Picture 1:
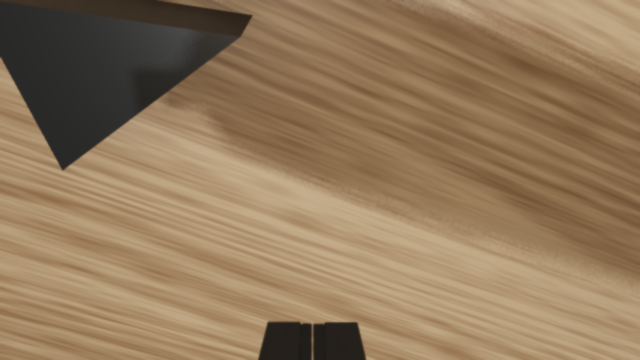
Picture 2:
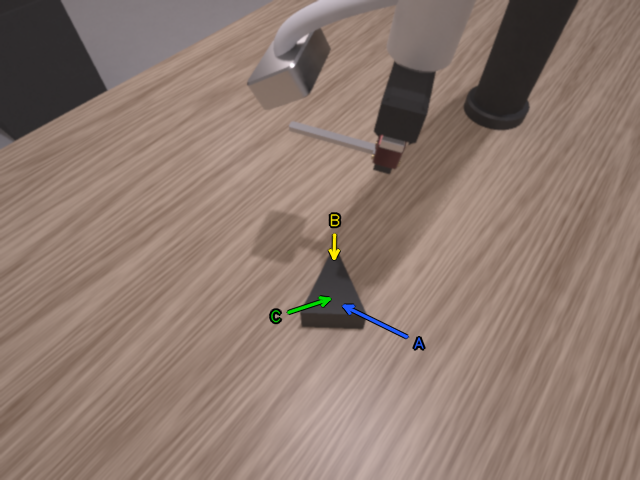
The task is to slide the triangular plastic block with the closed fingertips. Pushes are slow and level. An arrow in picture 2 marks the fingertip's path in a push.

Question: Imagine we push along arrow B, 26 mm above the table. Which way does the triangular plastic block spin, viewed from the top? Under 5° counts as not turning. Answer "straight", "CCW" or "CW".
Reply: straight
